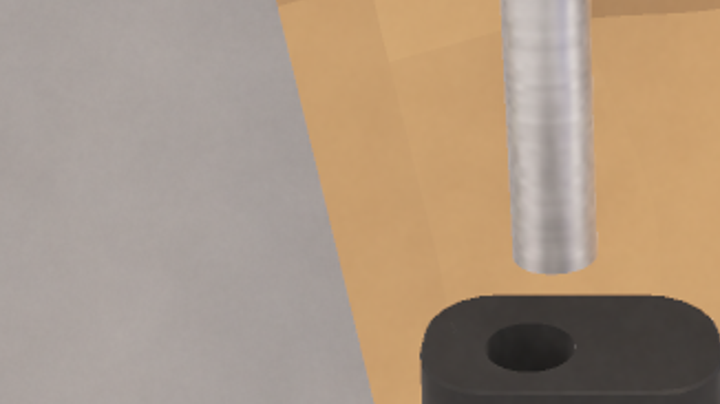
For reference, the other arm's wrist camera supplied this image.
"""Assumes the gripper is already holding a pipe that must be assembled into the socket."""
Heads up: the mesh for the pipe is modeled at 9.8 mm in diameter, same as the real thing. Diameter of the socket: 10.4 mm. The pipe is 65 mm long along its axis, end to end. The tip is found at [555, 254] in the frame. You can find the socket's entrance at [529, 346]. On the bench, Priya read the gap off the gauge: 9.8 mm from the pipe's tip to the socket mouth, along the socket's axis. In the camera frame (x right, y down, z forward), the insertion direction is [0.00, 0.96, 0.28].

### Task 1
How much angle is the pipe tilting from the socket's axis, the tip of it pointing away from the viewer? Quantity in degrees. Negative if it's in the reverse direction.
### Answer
-1.1

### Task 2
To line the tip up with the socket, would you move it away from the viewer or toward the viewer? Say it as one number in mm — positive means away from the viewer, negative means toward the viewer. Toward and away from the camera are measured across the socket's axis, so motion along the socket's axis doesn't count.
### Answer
-3.7

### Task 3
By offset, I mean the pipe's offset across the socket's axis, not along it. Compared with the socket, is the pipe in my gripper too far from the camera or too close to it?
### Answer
It's too far from the camera.

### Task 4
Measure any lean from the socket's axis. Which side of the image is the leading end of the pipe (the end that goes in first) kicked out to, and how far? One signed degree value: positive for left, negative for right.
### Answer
-1.8°

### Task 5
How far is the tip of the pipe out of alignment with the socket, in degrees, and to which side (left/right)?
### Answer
1.8 degrees, right
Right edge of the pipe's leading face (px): [597, 252]
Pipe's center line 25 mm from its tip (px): [546, 47]
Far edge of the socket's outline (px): [530, 323]
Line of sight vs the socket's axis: 58.3 degrees
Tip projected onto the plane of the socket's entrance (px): [555, 329]
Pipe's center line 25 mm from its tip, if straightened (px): [554, 48]
